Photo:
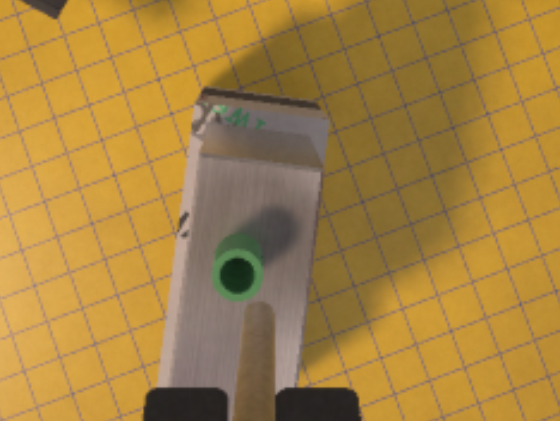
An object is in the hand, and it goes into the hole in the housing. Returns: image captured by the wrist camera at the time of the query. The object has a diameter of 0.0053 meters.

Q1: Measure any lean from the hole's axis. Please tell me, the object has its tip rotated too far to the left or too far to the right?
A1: Too far to the right.
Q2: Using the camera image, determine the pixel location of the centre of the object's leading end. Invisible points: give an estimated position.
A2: (259, 315)
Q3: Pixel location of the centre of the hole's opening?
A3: (237, 275)
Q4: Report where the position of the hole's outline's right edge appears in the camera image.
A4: (254, 275)
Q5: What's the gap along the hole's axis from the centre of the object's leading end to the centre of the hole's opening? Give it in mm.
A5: 18.7 mm
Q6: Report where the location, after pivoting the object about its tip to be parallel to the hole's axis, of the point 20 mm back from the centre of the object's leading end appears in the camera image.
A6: (260, 372)
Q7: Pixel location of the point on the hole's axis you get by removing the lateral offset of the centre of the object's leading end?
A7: (235, 314)
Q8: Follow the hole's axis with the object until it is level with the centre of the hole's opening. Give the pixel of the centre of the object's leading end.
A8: (258, 276)
